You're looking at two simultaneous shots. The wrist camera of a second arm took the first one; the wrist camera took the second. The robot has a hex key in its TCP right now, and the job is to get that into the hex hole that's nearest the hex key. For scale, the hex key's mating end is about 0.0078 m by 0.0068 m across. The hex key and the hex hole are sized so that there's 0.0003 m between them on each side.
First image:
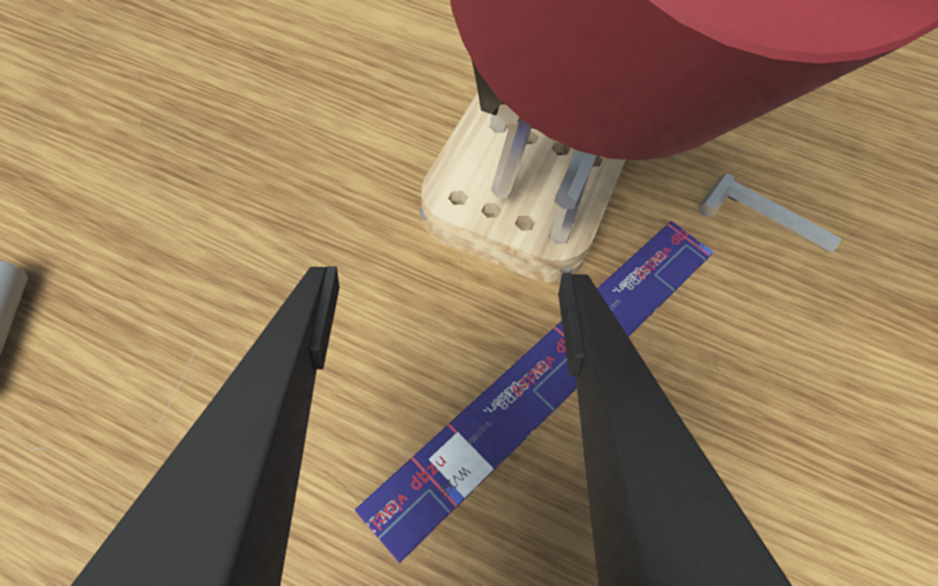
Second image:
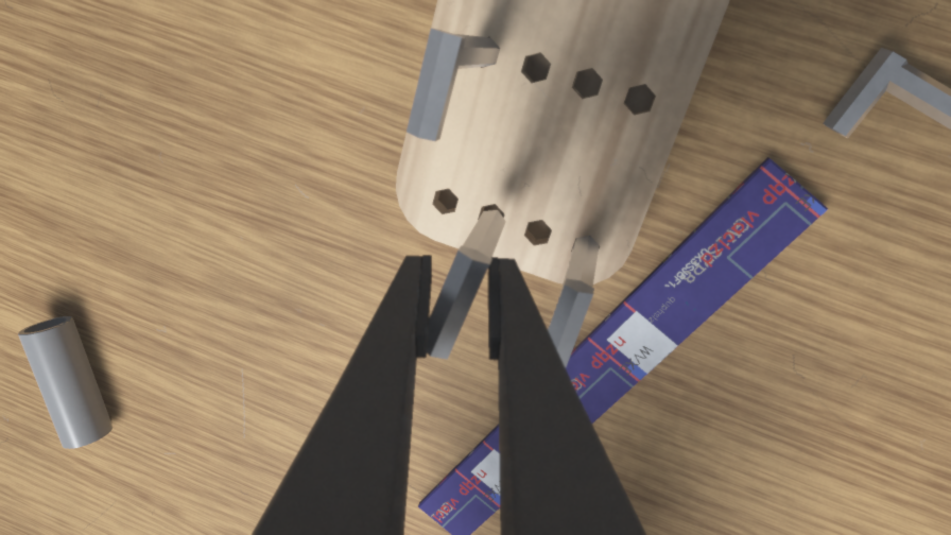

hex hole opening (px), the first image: [491, 210]
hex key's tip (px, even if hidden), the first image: [500, 191]
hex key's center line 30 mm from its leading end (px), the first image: [518, 134]
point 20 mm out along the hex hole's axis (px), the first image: [496, 177]
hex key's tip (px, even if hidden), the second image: [492, 222]
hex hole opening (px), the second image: [491, 217]
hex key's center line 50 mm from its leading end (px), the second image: [468, 269]
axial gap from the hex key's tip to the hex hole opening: 10.8 mm
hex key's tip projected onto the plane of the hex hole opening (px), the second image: [499, 213]
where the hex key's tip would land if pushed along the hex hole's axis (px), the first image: [497, 208]
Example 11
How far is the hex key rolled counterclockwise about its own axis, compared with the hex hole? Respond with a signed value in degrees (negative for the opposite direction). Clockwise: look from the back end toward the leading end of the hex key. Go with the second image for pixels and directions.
-6
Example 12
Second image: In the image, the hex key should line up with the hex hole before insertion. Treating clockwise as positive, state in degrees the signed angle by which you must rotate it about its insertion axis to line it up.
-6°
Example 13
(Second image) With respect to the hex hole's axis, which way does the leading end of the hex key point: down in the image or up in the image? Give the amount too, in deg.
down, 3°
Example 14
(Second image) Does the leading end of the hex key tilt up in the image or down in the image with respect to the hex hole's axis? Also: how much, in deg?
down, 3°
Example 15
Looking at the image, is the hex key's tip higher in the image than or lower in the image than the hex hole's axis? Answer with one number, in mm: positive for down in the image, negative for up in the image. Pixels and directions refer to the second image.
-1.2
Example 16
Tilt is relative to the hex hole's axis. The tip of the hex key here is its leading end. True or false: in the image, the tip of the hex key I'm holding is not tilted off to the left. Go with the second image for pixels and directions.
False
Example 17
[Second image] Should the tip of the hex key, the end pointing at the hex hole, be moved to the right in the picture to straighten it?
Yes
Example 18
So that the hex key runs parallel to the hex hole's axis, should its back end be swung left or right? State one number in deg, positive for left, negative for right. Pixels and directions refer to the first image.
6
